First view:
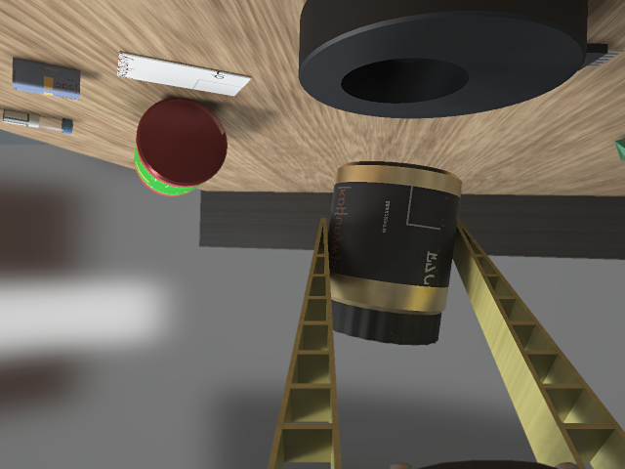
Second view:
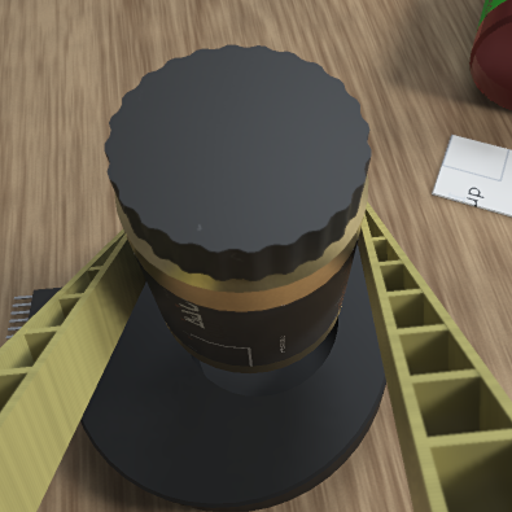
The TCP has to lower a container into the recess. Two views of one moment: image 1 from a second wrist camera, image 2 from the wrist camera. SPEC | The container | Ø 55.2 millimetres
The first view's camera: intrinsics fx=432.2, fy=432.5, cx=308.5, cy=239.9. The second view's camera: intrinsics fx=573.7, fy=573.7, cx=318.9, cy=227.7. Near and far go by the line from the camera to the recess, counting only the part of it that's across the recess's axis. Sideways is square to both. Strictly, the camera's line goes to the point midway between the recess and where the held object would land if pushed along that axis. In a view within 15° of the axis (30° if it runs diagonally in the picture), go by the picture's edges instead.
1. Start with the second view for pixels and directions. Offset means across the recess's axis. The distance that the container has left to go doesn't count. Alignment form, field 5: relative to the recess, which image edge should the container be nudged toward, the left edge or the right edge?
Left edge
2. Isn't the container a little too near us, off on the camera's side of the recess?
Yes
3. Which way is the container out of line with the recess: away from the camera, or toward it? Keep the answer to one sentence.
It is out of line toward the camera.
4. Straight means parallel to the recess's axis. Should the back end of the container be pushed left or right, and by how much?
Left, 6°
